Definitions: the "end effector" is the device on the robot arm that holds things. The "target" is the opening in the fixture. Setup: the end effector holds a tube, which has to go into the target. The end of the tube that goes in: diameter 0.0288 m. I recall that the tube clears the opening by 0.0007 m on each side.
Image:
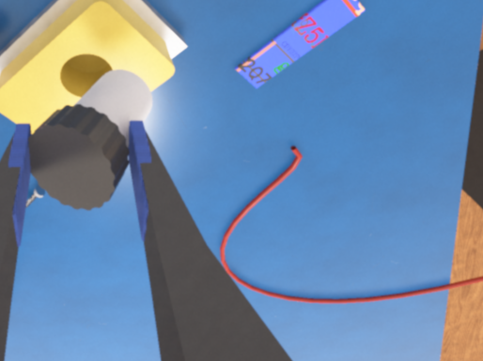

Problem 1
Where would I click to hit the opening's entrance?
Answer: [87, 76]
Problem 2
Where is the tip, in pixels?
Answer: [124, 95]
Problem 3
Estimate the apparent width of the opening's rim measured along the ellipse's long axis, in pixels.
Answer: 54
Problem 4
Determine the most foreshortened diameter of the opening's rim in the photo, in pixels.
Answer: 44
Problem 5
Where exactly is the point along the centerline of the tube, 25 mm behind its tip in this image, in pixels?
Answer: [104, 121]
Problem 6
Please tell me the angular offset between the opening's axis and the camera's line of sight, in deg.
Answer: 35
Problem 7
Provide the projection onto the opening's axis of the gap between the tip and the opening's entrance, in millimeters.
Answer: 25.6
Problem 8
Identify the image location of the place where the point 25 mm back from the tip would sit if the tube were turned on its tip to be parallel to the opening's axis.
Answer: [128, 131]
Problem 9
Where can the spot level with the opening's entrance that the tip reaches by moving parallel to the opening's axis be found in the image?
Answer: [121, 66]
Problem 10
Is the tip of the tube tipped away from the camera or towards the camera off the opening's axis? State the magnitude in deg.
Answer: 10° away
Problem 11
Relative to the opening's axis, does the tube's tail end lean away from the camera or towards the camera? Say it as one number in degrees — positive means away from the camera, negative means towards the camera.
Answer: -10
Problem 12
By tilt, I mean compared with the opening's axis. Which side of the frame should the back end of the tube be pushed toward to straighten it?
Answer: Right
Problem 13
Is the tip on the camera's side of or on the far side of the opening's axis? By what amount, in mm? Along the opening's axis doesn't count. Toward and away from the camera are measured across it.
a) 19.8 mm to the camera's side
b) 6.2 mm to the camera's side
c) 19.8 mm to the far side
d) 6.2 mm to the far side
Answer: b
